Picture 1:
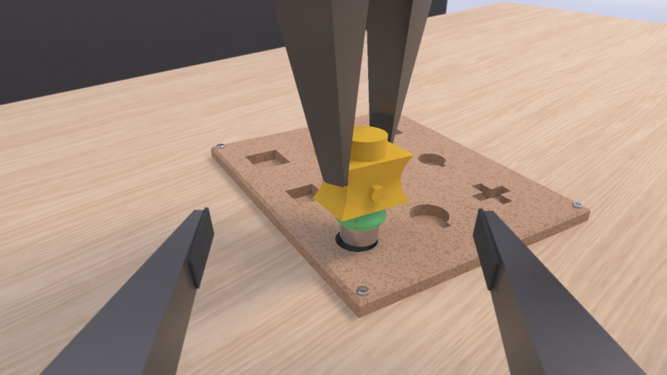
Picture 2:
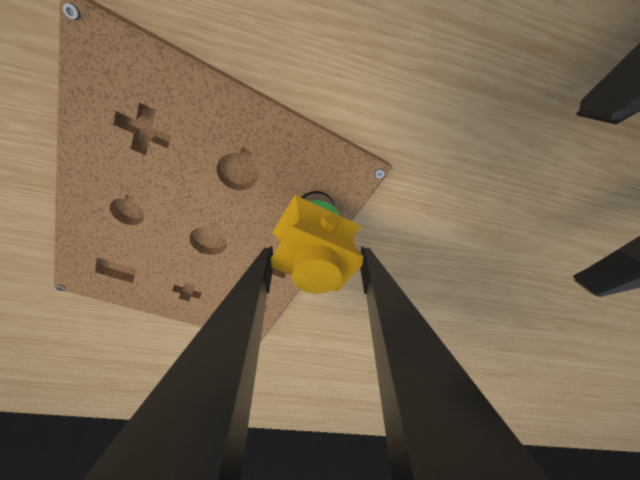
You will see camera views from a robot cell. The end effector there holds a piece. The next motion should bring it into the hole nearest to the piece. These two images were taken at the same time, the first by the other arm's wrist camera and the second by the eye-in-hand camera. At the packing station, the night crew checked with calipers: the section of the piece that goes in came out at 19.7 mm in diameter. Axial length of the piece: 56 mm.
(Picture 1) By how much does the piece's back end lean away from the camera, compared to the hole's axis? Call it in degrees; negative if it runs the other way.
2.9
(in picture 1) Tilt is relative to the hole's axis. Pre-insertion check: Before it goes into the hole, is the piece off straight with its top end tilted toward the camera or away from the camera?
Its top end is tilted 2.9° away from the camera.
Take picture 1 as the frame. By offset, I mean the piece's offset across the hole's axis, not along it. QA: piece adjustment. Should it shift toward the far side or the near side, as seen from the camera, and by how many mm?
Far side, 1.2 mm
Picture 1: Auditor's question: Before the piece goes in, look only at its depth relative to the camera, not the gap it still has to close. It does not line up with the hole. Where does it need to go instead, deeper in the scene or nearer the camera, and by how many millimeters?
Deeper in the scene, 1.2 mm
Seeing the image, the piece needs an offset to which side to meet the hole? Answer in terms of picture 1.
The left
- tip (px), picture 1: (359, 236)
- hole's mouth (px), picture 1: (356, 239)
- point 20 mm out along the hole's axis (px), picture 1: (358, 206)
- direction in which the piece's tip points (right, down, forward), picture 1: [-0.02, 0.90, 0.44]
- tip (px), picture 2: (316, 207)
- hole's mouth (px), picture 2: (315, 207)
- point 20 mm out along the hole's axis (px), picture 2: (317, 227)
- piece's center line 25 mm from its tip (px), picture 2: (316, 233)
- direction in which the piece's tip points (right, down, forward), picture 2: [0.02, -0.63, 0.77]
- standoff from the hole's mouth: 2.4 mm
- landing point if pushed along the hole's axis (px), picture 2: (316, 204)
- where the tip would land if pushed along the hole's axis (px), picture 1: (358, 240)
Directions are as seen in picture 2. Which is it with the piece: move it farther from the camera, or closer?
Move it farther from the camera, 1.6 mm.
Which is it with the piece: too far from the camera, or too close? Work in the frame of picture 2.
Too close to the camera, 1.6 mm.
